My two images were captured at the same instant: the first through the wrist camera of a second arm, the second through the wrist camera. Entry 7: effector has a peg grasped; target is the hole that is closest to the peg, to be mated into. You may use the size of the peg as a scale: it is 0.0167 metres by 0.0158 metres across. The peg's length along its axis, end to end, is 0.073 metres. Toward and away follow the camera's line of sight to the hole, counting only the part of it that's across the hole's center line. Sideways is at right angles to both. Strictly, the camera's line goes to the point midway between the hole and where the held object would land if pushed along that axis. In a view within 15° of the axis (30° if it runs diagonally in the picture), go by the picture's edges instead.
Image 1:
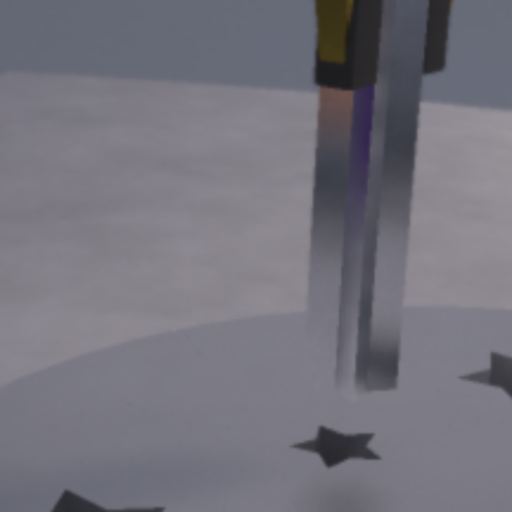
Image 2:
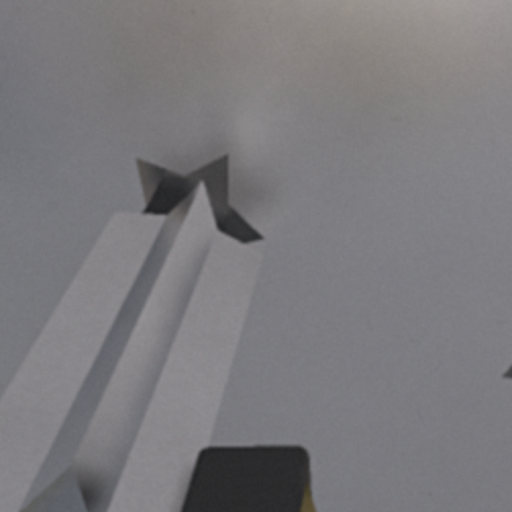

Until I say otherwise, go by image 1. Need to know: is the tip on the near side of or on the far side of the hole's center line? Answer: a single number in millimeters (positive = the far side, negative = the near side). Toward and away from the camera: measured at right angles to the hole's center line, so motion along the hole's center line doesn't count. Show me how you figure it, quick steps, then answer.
Image 1: tip at (348, 382), hole at (339, 446)
Image 2: tip at (184, 255), hole at (188, 218)
Let g be the gap along the axis, d the offset away from image 1's camera, and s the offset to the right in image 1
s ≈ 1.1 mm
In image 1 it looks 11.5 mm out along the axis: 0.89 g + 0.45 d = 11.5
In image 2 it looks 3.9 mm out along the axis: 0.31 g - 0.81 d + 0.5 s = 3.9
Solving: g = 12.6 mm, d = 0.7 mm
=> 0.7
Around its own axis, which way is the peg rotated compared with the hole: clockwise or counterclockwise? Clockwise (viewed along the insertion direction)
Counterclockwise
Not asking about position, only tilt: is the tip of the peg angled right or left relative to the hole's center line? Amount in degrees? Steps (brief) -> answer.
Tip at (348, 382)
50 mm back along its center line: (367, 104)
If it were straight, that would be at (367, 104)
The difference has a component of 0.0 px left
At about 6.01 px/mm, that's 0.0 / 6.01 = 0.0 mm
Its rear end leans asin(0.0 / 50) = 0° that way
=> 0°
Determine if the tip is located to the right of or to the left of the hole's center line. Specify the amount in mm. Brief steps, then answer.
Tip at (348, 382), hole at (339, 446)
Gap along the axis ≈ 12.5 mm
Pushed straight in, it lands at (345, 445)
Its miss has a component of 6.0 px right
Scale that way ≈ 5.45 px/mm
Offset = 6.0 / 5.45 = 1.1 mm
=> Right, 1.1 mm
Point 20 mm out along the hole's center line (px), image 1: (344, 344)
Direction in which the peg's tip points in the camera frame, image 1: [-0.10, 0.93, 0.35]
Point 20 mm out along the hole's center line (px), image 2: (164, 271)
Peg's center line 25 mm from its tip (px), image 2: (150, 334)
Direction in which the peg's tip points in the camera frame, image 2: [-0.01, -0.43, 0.90]
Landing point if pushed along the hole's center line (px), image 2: (198, 223)
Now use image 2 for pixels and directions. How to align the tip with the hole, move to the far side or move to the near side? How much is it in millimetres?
Near side, 0.1 mm
